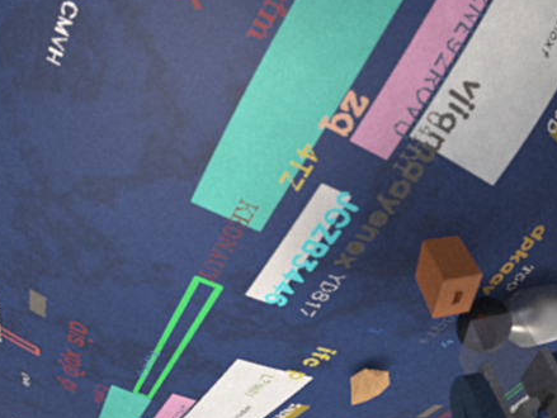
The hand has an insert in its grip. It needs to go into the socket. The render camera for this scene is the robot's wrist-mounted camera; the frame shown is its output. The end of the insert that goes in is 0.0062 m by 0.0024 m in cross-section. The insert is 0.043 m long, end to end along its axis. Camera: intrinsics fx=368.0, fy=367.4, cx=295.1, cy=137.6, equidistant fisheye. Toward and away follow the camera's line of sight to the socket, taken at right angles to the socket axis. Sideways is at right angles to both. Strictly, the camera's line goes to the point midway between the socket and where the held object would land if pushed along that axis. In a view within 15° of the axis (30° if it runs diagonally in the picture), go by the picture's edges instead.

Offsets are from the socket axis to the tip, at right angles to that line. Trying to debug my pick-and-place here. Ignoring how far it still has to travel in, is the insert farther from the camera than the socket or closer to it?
Farther
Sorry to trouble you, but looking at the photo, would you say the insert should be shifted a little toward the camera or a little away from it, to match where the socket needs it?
toward
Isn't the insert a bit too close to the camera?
No
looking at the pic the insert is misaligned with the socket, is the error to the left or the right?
to the right
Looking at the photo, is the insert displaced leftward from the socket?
No
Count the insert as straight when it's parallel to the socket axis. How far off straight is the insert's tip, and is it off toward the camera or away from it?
5°, away from the camera
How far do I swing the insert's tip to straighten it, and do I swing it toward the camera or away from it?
5°, toward the camera
